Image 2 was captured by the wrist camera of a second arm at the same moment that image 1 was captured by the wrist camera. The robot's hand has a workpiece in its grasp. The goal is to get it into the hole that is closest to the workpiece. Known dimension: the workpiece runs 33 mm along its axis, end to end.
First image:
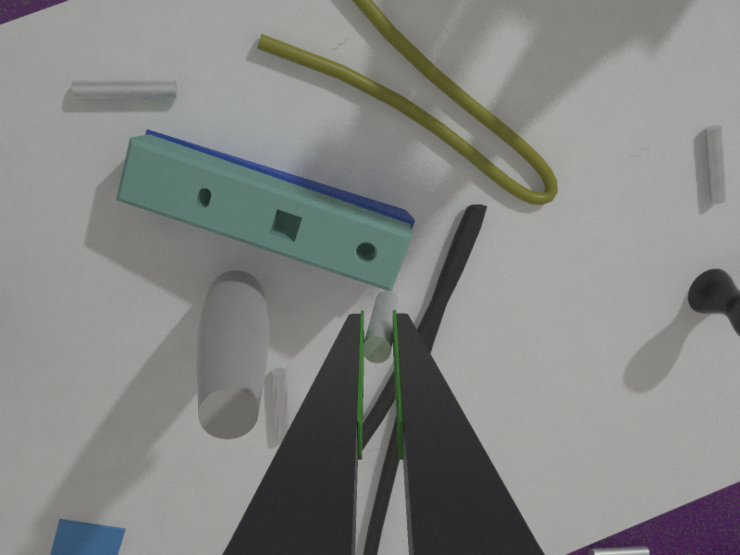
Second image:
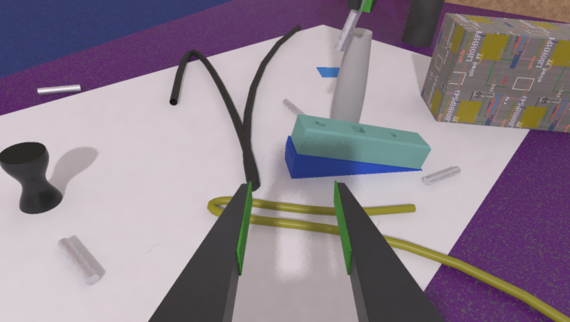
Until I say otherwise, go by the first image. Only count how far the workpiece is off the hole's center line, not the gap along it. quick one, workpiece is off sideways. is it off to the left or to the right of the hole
to the right
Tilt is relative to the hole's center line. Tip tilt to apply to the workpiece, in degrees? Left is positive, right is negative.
+5°
